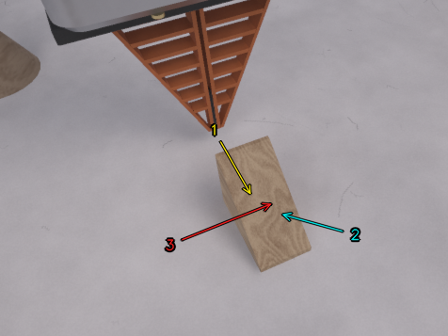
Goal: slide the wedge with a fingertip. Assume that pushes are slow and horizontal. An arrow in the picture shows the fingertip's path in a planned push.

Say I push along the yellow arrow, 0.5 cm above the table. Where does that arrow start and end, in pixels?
From (220, 141) to (250, 193)

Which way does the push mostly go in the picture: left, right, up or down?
down

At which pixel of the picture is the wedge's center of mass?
(258, 200)

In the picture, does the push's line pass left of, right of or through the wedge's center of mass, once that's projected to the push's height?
Through it

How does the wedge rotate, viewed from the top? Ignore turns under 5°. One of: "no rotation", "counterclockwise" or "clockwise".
no rotation
